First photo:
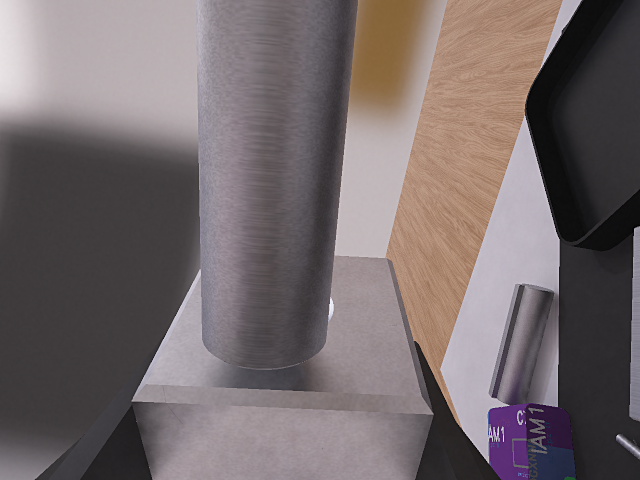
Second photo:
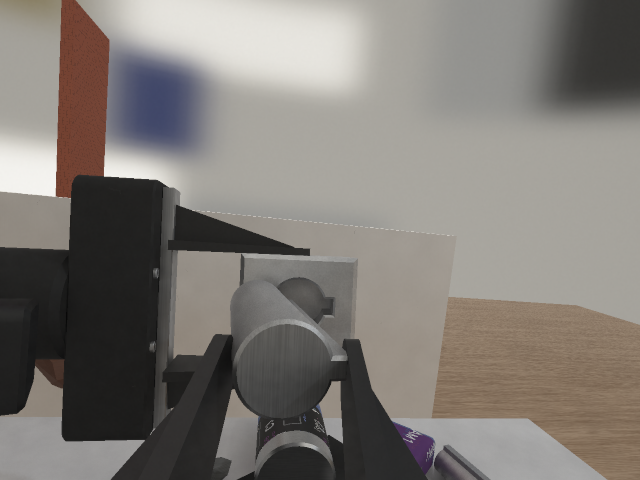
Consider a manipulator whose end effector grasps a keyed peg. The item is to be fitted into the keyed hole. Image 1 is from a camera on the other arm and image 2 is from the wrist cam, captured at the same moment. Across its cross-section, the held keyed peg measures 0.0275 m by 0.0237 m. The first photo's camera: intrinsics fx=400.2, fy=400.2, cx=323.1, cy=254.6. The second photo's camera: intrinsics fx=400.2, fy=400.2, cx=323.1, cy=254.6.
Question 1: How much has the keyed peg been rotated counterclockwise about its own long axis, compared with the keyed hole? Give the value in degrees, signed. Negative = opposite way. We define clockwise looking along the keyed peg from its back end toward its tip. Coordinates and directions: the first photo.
0
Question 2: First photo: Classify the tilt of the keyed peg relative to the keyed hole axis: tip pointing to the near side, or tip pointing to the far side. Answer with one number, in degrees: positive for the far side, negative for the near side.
-11
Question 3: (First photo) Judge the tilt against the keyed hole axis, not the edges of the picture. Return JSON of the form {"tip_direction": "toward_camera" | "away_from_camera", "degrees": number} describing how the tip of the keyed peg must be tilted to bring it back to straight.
{"tip_direction": "away_from_camera", "degrees": 11}
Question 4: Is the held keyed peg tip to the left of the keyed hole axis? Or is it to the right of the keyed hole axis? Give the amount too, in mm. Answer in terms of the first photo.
2.7 mm left
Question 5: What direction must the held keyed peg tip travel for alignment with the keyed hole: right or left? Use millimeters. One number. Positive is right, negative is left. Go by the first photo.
2.7
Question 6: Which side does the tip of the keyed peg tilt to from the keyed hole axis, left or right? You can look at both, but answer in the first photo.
left
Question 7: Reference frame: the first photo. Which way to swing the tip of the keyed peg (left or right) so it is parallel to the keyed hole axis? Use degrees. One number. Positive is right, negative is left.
3
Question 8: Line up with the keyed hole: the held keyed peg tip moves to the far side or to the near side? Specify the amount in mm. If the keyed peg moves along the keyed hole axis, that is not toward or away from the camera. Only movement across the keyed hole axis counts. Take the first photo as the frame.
18.5 mm to the far side
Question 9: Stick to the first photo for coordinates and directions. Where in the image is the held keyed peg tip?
[265, 336]
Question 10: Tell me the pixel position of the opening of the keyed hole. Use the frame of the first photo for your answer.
[277, 304]
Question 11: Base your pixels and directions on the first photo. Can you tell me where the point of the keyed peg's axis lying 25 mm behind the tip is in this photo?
[270, 211]
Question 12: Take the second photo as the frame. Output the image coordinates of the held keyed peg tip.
[256, 305]
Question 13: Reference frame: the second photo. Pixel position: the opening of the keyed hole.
[298, 306]
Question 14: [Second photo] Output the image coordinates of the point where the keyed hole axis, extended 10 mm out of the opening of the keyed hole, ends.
[297, 309]
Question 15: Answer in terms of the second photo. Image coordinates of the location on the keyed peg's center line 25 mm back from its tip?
[261, 315]
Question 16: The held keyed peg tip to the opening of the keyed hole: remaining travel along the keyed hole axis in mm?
6.2 mm
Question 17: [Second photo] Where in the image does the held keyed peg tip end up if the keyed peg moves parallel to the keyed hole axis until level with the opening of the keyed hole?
[258, 303]
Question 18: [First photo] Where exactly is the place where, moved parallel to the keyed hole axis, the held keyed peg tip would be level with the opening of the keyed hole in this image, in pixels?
[266, 360]
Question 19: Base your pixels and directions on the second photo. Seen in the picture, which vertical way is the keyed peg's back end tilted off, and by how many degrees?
Down, 2°
